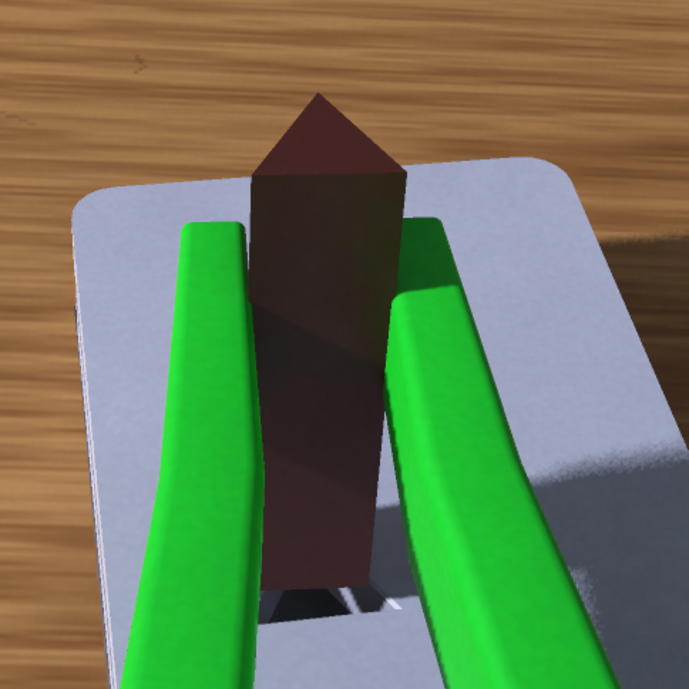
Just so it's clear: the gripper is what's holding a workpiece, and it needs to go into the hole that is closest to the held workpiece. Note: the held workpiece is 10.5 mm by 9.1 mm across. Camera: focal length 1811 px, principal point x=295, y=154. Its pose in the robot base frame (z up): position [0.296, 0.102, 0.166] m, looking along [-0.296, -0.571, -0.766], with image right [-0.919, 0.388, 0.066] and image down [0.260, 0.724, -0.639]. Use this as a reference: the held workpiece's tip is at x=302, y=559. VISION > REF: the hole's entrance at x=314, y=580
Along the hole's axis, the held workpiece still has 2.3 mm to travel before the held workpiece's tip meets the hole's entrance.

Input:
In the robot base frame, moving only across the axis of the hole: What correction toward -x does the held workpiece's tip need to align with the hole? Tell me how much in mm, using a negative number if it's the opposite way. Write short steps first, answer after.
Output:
Move to the right ≈ 1.2 mm, along [-0.89, 0.44, 0.04]
Move further from the camera ≈ -0.2 mm, along [-0.44, -0.87, -0.19]
x: 1.2 × -0.89 + -0.2 × -0.44 = -1.0 mm
Answer: 1.0
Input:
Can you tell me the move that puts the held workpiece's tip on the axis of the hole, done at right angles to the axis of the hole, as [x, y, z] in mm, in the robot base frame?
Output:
[-0.9, 0.7, 0.1]
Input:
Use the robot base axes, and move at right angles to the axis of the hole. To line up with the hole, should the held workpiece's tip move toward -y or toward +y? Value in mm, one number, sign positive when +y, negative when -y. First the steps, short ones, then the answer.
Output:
Move to the right ≈ 1.2 mm, along [-0.89, 0.44, 0.04]
Move further from the camera ≈ -0.2 mm, along [-0.44, -0.87, -0.19]
y: 1.2 × 0.44 + -0.2 × -0.87 = 0.7 mm
Answer: 0.7
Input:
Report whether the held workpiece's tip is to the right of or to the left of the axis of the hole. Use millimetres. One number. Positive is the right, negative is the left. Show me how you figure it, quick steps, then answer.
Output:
Tip at x=302, y=559, hole at x=314, y=580
Gap along the axis ≈ 2.3 mm
Pushed straight in, it lands at x=301, y=577
Its miss has a component of 13.8 px to the left
Scale that way ≈ 11.92 px/mm
Offset = 13.8 / 11.92 = 1.2 mm
Answer: -1.2
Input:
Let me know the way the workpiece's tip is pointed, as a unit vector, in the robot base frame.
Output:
[0.05, 0.19, -0.98]
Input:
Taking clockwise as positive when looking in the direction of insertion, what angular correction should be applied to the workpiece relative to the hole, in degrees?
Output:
-5°
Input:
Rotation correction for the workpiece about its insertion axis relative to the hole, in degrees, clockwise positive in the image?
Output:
-5
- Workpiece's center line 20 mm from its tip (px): x=311, y=392
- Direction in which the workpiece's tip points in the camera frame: [-0.03, 0.78, 0.63]
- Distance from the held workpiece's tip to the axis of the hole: 1.2 mm
